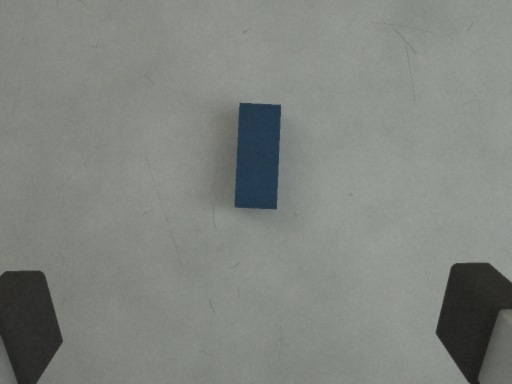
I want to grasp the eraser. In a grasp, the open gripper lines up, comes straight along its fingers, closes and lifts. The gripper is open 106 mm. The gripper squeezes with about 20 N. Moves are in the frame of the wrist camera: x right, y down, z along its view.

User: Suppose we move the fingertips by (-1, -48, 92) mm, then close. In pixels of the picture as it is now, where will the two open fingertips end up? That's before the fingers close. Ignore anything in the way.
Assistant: (152, 160) and (350, 158)

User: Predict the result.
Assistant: It's held firmly, and lifts cleanly.

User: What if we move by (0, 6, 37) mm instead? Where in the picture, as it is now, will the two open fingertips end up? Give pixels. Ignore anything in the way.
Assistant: (111, 292) and (390, 286)

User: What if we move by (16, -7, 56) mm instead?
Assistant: (167, 247) and (410, 243)

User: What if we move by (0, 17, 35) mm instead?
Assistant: (109, 322) and (392, 316)

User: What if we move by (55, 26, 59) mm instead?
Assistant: (257, 323) and (495, 318)
